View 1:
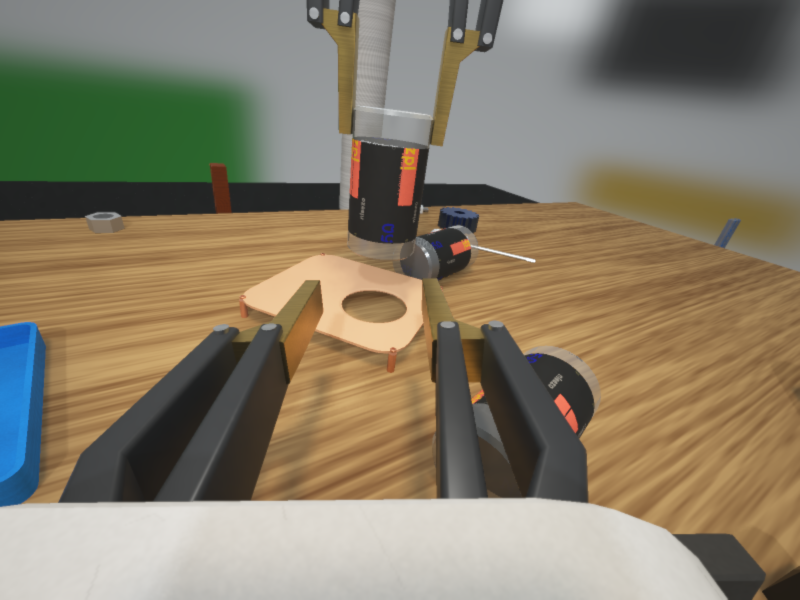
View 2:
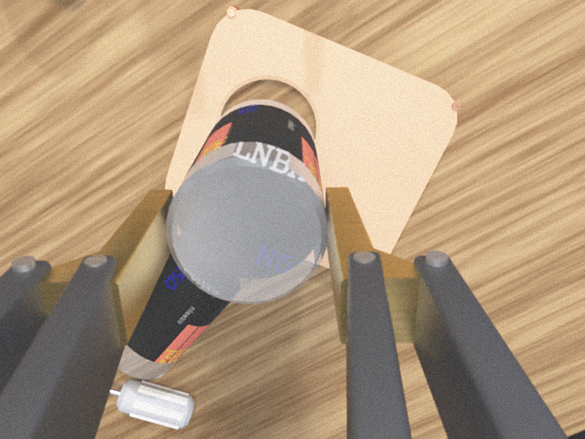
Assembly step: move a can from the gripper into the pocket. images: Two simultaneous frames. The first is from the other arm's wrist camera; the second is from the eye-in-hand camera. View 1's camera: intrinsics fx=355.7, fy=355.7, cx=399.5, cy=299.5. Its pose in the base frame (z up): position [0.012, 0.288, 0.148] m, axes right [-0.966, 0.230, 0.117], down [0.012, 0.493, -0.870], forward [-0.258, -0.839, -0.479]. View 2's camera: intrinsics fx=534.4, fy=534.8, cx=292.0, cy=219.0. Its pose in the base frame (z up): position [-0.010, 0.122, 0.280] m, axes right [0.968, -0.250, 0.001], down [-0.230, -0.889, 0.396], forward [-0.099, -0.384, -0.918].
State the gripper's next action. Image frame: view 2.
It's lined up and straight, so slide it straight in.
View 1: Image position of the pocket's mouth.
(374, 304)
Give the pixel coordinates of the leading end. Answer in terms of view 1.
(380, 249)
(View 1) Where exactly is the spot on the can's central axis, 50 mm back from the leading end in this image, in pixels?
(388, 173)
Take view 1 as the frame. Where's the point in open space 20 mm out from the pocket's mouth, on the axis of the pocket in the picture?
(377, 280)
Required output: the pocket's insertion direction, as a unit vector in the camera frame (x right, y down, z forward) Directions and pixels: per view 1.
[-0.12, 0.87, 0.48]
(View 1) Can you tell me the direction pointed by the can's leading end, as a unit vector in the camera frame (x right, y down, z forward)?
[-0.12, 0.87, 0.48]
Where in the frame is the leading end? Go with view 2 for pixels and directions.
(262, 152)
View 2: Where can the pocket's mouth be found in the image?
(267, 129)
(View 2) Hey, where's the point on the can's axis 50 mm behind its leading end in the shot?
(254, 194)
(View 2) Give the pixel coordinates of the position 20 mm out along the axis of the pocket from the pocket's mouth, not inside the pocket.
(266, 139)
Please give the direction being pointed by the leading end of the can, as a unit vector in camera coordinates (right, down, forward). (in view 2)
[0.00, -0.40, 0.92]
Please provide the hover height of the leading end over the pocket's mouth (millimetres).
44.1 mm
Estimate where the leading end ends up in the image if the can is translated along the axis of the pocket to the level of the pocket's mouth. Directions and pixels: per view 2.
(266, 127)
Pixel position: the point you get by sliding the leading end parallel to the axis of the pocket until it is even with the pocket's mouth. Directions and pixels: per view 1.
(375, 304)
